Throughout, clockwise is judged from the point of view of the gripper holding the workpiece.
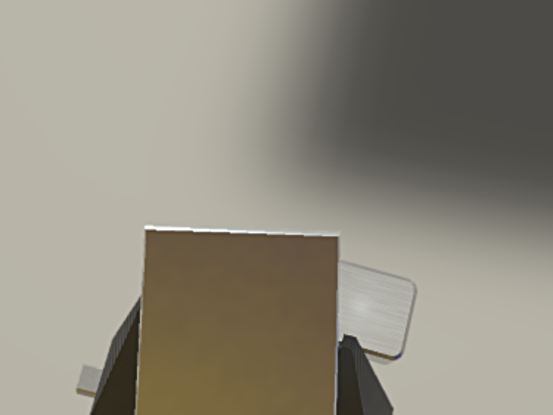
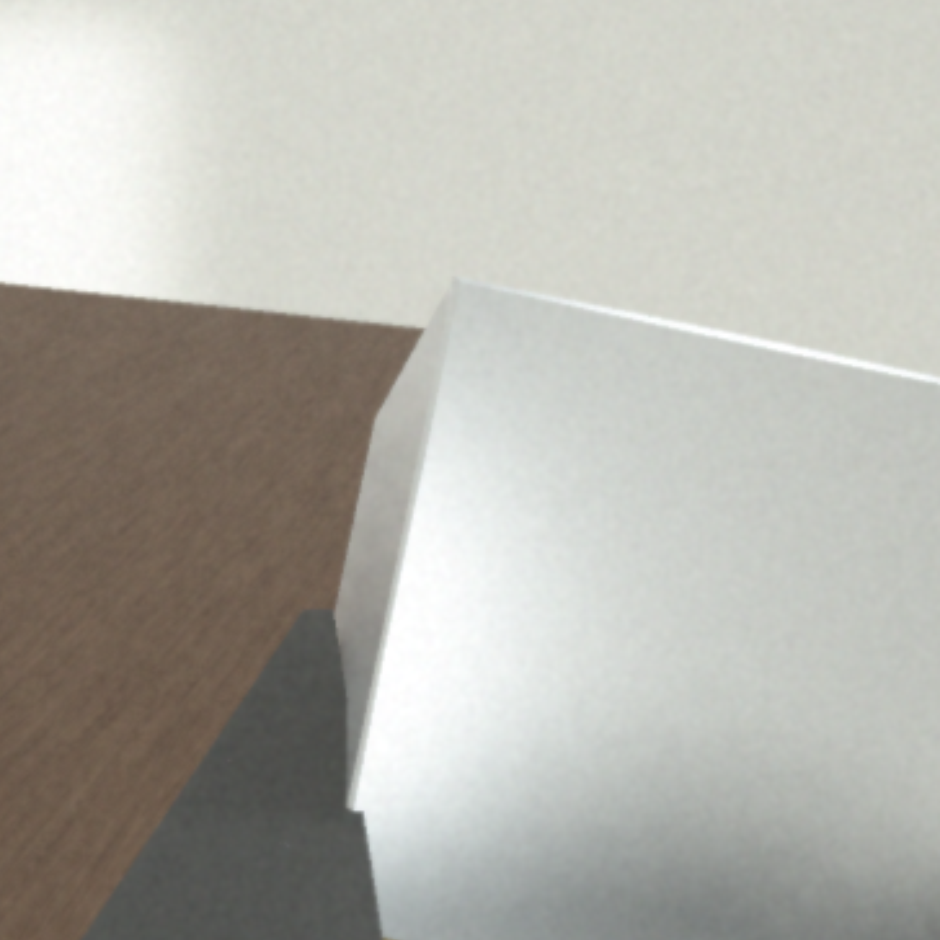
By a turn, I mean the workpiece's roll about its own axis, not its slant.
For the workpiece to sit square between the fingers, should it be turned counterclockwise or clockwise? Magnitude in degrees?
11° counterclockwise
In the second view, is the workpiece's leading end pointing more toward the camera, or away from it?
Away
